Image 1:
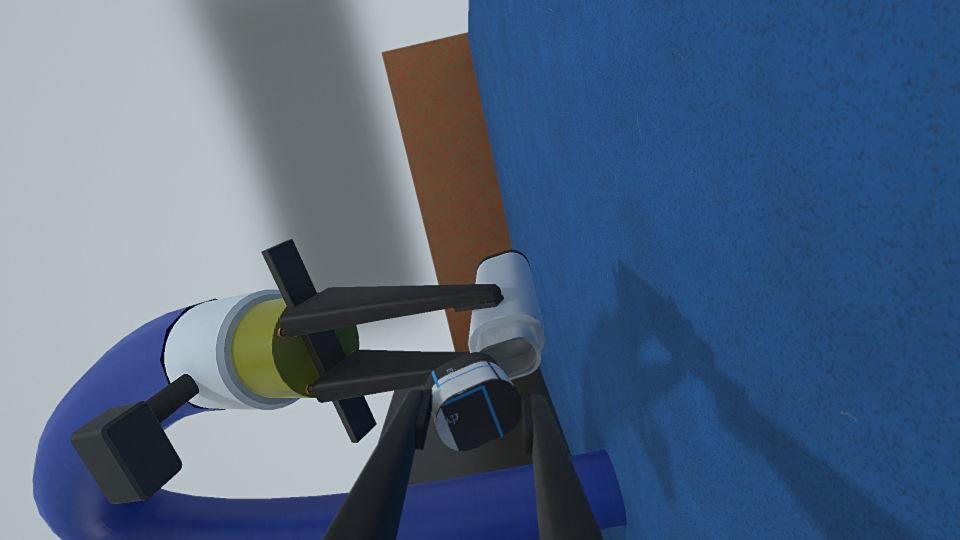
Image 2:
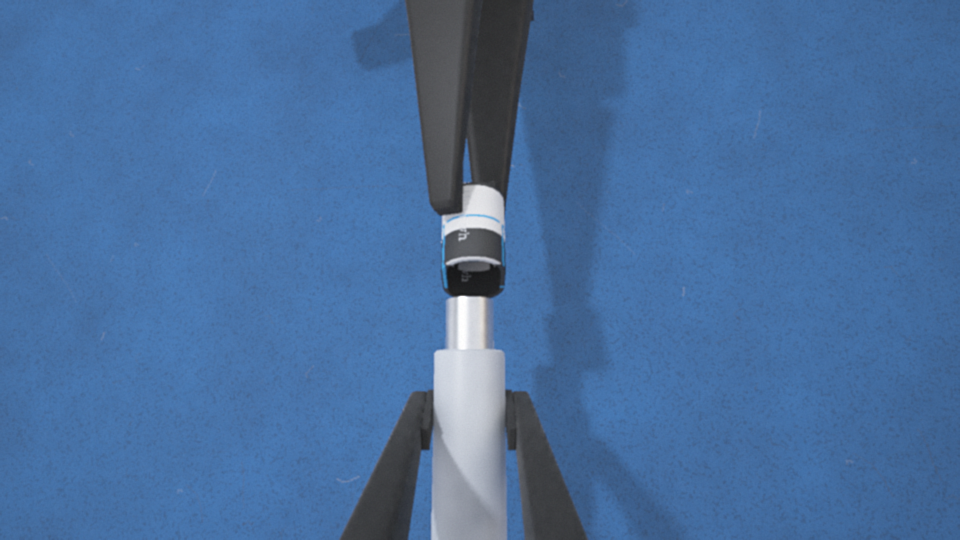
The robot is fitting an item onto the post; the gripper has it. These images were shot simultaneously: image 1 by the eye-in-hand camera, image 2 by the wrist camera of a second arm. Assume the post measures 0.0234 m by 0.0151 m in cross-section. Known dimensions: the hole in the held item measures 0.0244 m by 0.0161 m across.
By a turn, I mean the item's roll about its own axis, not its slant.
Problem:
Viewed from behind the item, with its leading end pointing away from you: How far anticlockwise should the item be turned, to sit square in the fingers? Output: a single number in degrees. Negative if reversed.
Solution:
-22
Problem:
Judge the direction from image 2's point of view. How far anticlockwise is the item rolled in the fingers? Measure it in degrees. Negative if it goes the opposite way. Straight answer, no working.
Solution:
-22
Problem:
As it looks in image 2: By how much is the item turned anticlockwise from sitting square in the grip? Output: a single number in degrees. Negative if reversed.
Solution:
-22
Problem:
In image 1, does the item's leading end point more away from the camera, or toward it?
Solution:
Away
